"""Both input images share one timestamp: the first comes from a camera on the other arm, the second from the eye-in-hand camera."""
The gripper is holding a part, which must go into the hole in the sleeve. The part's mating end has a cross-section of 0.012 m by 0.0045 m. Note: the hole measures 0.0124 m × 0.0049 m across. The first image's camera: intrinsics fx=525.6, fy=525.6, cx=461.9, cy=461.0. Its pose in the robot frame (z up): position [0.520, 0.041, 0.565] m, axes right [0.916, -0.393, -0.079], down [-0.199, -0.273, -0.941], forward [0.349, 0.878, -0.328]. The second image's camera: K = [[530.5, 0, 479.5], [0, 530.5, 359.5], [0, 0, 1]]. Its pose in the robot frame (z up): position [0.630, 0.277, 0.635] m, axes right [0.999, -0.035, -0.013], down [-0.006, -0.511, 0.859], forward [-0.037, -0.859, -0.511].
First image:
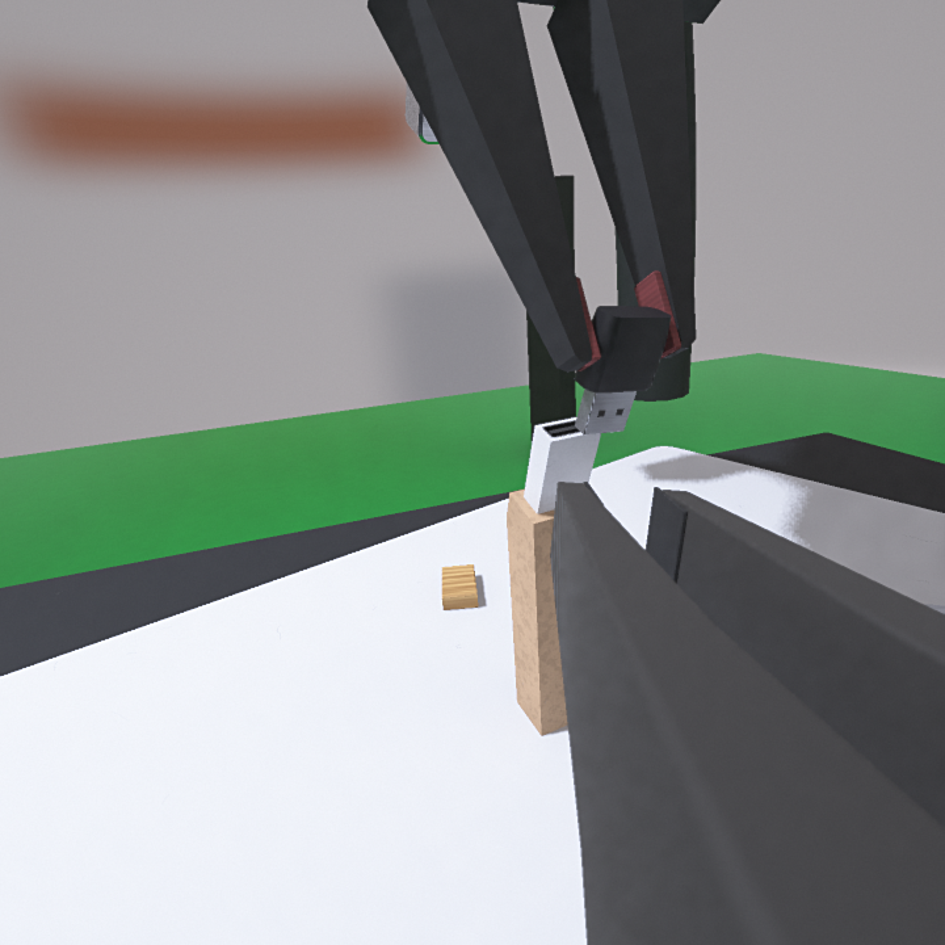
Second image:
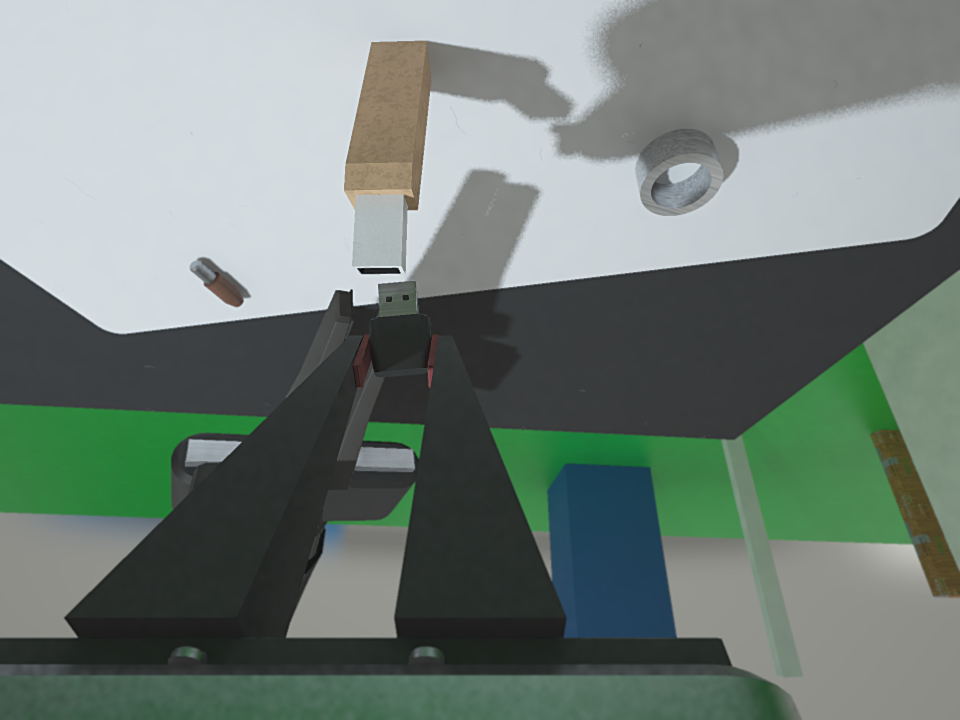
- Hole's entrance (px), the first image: [568, 428]
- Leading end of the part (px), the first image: [598, 429]
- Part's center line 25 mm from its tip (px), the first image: [628, 330]
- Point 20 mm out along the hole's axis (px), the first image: [583, 355]
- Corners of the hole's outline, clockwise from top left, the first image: [542, 427], [583, 419], [594, 428], [552, 437]
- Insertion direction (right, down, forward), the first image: [-0.05, 0.80, 0.59]
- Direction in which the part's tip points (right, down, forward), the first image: [-0.13, 0.84, 0.53]
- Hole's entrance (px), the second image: [379, 270]
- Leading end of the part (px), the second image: [397, 284]
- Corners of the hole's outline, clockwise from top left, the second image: [357, 268], [397, 267], [400, 273], [361, 273]
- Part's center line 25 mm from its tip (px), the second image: [402, 359]
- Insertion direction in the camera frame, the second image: [0.00, -0.98, 0.21]
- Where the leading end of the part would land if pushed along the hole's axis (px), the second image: [397, 277]
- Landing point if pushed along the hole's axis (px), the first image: [597, 437]

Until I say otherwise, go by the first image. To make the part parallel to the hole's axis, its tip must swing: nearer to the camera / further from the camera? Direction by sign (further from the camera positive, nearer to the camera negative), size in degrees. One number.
5

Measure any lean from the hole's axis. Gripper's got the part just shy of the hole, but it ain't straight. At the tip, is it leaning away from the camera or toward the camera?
Toward

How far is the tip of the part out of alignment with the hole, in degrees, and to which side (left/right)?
3 degrees, left

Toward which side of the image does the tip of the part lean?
Left

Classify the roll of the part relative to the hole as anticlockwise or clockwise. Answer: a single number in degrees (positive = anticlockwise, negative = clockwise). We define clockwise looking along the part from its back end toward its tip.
-2

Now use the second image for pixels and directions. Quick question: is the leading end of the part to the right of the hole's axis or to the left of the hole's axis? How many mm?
Right, 5.8 mm
